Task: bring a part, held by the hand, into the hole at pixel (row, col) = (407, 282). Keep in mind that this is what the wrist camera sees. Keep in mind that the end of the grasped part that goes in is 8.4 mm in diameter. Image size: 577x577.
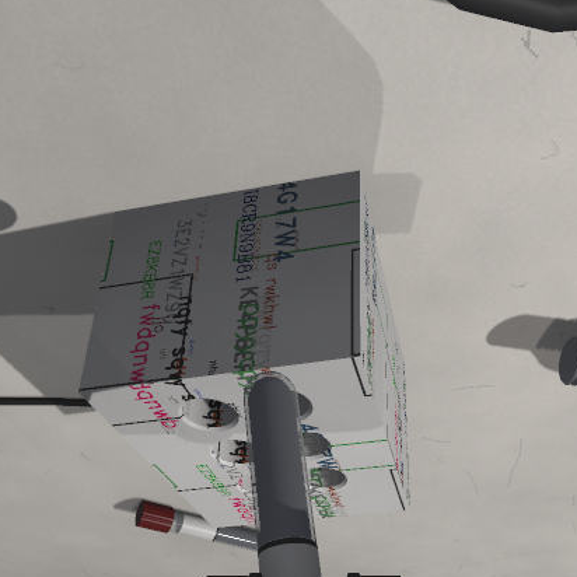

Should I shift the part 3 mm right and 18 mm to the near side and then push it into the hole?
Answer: No. That move goes the wrong way. Tilt the part's tail end 8° left, pivoting on its tip. Move the part 3 mm right and 18 mm to the far side. Then guide it straight in.
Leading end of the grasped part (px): [268, 376]
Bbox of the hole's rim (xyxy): [255, 391, 309, 421]
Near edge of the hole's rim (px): [283, 391]
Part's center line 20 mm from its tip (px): [280, 488]
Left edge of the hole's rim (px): [255, 404]
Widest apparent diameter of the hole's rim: 54 px
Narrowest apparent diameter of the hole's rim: 30 px
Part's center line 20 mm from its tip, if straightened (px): [260, 488]
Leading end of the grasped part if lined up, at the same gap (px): [281, 436]
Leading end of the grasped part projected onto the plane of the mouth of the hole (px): [270, 343]
